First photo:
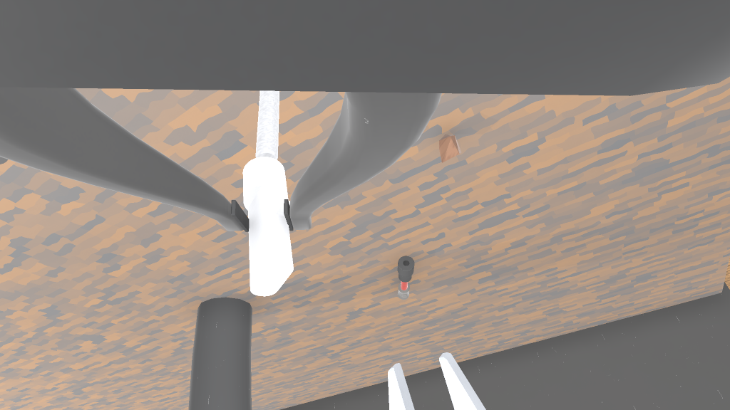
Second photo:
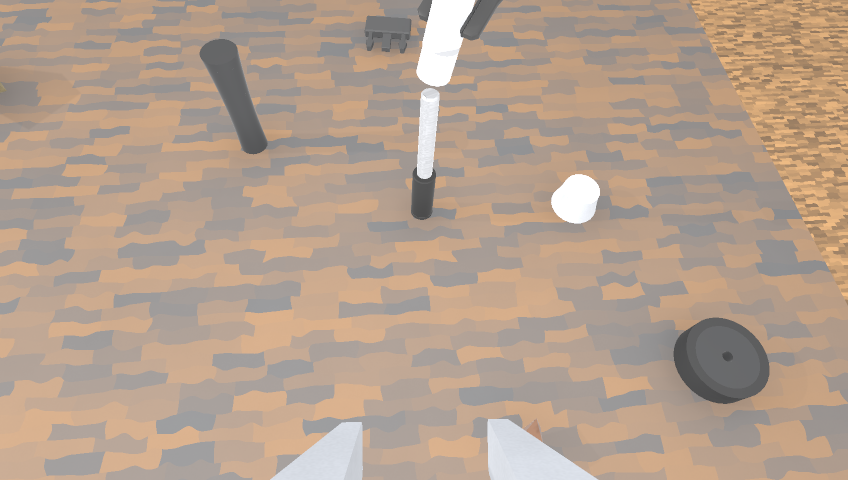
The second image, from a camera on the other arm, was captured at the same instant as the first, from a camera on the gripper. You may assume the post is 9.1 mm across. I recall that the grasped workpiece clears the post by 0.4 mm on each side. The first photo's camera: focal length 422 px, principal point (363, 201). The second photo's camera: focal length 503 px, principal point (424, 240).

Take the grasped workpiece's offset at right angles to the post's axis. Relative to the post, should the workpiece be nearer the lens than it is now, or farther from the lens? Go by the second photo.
Nearer

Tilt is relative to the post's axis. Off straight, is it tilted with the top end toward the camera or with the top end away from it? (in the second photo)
Top away

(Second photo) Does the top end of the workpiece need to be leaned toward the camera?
Yes

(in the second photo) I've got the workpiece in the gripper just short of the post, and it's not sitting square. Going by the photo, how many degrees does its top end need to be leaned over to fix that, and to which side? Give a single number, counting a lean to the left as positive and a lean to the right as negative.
9°

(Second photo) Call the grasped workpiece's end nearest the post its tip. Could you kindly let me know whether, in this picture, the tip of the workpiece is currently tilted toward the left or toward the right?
The tip is tilted toward the left.
